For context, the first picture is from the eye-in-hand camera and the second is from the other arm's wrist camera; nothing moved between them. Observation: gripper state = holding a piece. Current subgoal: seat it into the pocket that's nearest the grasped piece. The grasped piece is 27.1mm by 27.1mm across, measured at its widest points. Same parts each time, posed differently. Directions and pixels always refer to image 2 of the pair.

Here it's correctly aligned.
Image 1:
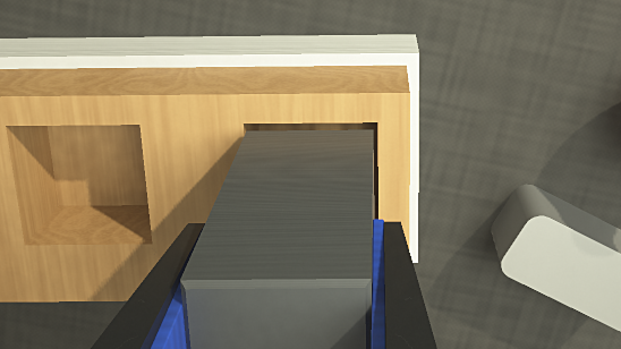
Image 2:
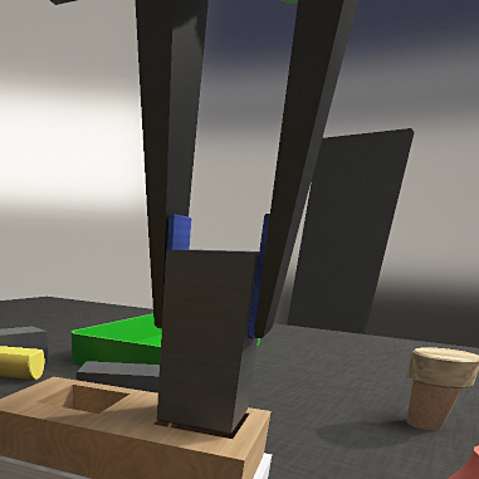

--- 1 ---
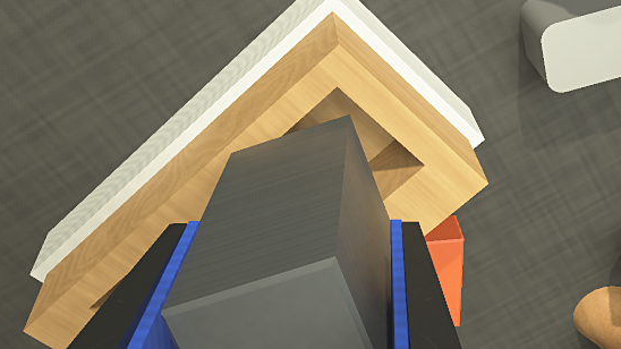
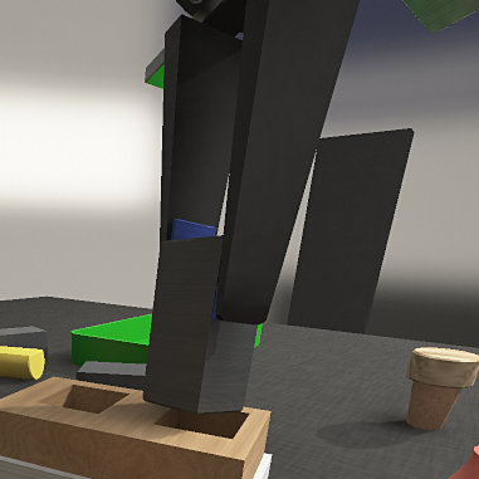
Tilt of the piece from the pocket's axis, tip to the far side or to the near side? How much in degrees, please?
10.3 deg to the near side
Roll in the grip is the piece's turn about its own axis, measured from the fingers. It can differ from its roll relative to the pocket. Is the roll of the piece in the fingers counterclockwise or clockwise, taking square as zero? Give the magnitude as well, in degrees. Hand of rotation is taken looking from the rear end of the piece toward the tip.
18.6 deg counterclockwise
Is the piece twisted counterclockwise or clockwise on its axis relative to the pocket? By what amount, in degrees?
23.8 deg clockwise
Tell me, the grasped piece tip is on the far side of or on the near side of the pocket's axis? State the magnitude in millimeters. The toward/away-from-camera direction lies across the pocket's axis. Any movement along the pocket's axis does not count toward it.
3 mm to the far side
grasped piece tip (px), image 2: (192,406)
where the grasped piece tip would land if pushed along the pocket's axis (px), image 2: (191,414)

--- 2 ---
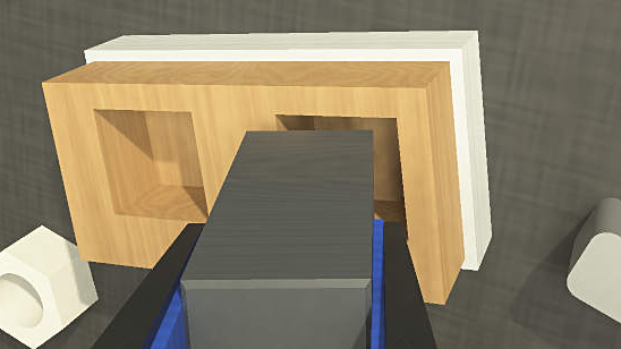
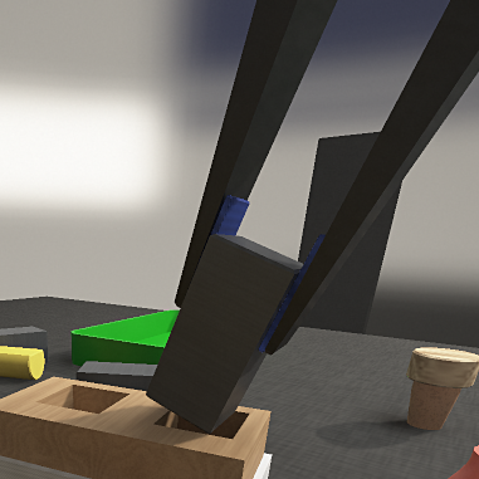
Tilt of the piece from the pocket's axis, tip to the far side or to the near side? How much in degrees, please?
7.2 deg to the far side
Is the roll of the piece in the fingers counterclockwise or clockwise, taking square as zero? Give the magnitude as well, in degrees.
0.0 deg
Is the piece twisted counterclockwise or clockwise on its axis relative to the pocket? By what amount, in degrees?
5.4 deg clockwise
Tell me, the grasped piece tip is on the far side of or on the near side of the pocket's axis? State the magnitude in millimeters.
1 mm to the far side
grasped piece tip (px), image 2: (191,405)
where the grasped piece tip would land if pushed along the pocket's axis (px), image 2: (190,416)
